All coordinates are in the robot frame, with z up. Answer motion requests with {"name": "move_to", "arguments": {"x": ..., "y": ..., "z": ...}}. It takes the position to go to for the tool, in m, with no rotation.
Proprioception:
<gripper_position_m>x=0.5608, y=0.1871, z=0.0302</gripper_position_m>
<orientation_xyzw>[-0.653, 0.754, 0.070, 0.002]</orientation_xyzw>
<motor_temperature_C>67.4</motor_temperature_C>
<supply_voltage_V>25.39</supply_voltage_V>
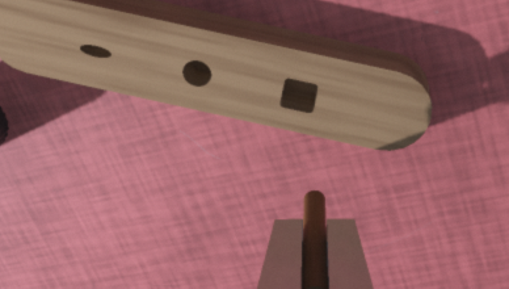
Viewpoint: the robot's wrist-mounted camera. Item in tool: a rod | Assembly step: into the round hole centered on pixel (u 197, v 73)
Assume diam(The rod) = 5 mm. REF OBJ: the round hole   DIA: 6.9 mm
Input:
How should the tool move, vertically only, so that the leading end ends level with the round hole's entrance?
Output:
{"name": "move_to", "arguments": {"x": 0.5608, "y": 0.1871, "z": 0.0226}}
